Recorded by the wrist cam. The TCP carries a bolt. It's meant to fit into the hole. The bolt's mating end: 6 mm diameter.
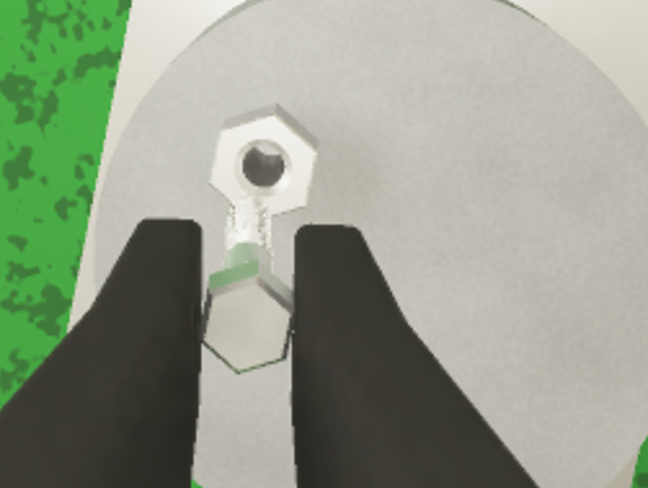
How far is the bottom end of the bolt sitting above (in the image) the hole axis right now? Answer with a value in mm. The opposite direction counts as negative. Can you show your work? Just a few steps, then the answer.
Leading end at [249, 216], hole at [262, 168]
Gap along the axis ≈ 19.3 mm
Pushed straight in, it lands at [259, 179]
Its miss has a component of 11.0 px toward the bottom of the picture
Scale that way ≈ 6.56 px/mm
Offset = 11.0 / 6.56 = 1.7 mm
So: -1.7

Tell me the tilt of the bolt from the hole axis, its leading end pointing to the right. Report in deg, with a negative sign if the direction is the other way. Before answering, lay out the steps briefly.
Leading end at [249, 216]
30 mm back along its center line: [247, 302]
If it were straight, that would be at [227, 295]
The difference has a component of 20.6 px to the right
At about 9.14 px/mm, that's 20.6 / 9.14 = 2.3 mm
Its back end leans asin(2.3 / 30) = 4° that way, so its leading end points to the left
So: -4

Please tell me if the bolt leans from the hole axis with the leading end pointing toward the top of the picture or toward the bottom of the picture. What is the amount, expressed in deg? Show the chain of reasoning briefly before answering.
Leading end at [249, 216]
30 mm back along its center line: [247, 302]
If it were straight, that would be at [227, 295]
The difference has a component of 6.8 px toward the bottom of the picture
At about 9.07 px/mm, that's 6.8 / 9.07 = 0.7 mm
Its back end leans asin(0.7 / 30) = 1° that way, so its leading end points toward the top of the picture
So: Up, 1 degree
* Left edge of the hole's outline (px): [241, 167]
